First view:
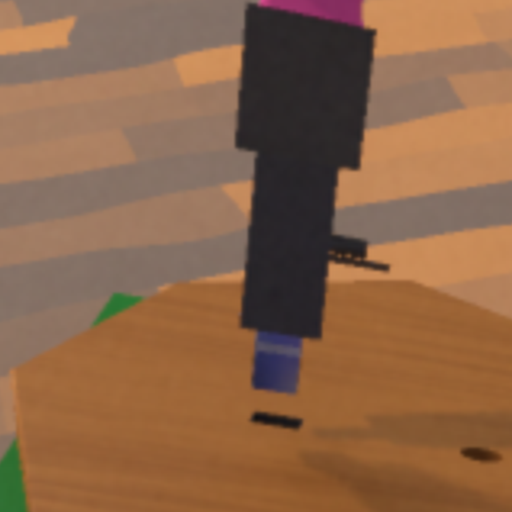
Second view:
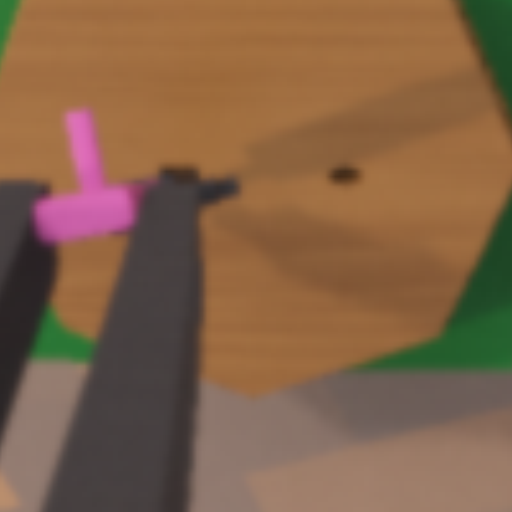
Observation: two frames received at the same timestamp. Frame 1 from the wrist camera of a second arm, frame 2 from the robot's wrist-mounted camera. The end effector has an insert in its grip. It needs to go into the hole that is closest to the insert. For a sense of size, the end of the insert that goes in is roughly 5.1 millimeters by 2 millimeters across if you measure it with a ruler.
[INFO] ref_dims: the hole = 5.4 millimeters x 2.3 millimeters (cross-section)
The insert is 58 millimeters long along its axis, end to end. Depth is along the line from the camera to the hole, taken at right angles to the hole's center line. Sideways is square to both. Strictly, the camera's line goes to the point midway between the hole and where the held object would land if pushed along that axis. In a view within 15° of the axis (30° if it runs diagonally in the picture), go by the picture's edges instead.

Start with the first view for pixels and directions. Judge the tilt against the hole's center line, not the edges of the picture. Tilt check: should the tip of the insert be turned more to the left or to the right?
right
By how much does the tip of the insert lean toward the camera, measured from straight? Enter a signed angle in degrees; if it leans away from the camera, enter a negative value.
24°
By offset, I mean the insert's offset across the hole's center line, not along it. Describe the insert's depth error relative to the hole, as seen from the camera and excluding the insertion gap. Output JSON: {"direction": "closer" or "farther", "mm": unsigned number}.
{"direction": "closer", "mm": 2}
